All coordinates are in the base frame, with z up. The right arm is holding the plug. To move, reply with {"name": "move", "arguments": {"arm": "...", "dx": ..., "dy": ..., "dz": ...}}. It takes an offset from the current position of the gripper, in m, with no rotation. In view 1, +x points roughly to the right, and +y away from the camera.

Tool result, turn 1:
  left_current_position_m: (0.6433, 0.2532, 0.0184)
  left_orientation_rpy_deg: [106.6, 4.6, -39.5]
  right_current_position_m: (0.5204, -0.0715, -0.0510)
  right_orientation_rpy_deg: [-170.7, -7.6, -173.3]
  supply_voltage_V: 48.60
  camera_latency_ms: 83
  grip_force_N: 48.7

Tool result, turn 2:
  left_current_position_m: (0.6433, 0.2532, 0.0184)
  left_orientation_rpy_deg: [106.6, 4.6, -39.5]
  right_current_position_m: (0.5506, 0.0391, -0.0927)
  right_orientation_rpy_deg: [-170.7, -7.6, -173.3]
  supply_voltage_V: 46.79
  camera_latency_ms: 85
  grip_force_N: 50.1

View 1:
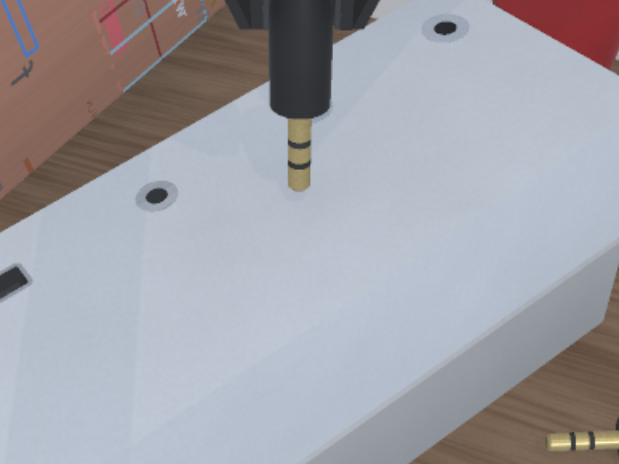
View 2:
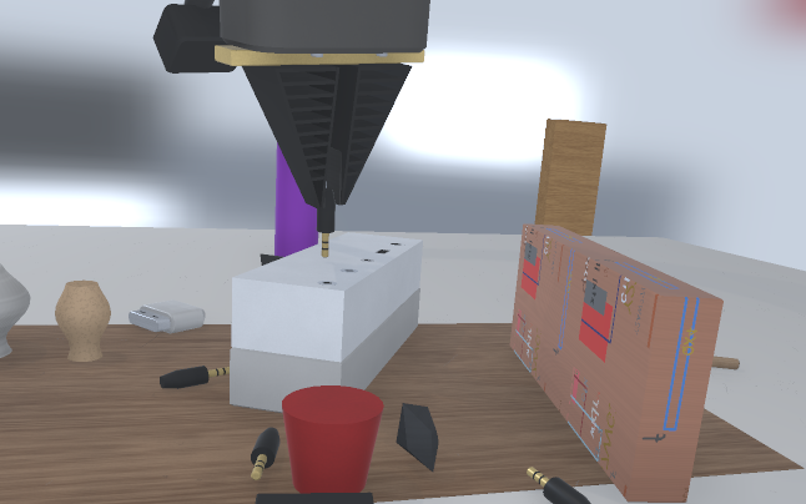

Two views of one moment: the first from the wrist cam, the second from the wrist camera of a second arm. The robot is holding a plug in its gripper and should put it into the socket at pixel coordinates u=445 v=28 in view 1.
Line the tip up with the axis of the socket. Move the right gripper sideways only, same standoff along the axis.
{"name": "move", "arguments": {"arm": "right", "dx": 0.0219, "dy": 0.0434, "dz": 0.0000}}
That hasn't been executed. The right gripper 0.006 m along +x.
{"name": "move", "arguments": {"arm": "right", "dx": 0.0060, "dy": 0.0000, "dz": 0.0000}}
